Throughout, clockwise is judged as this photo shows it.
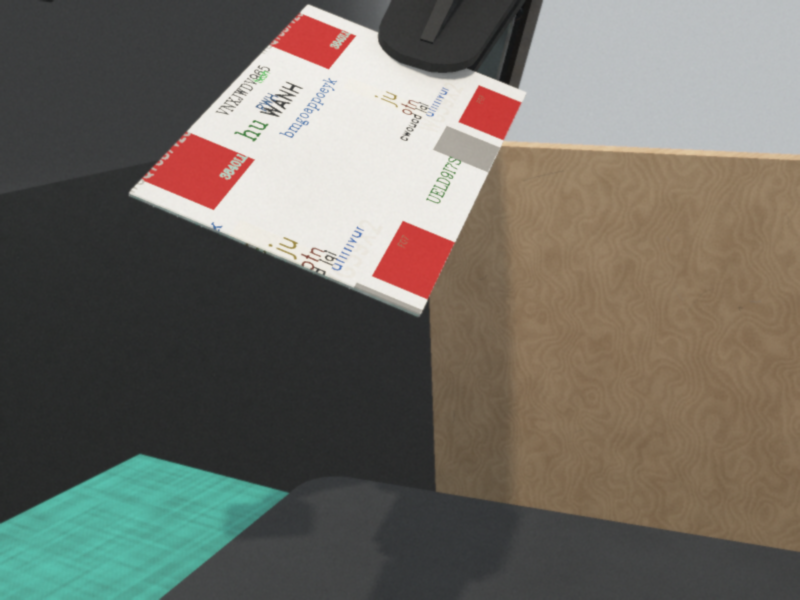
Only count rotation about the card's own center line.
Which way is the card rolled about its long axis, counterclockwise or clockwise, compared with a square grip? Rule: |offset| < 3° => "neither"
Clockwise
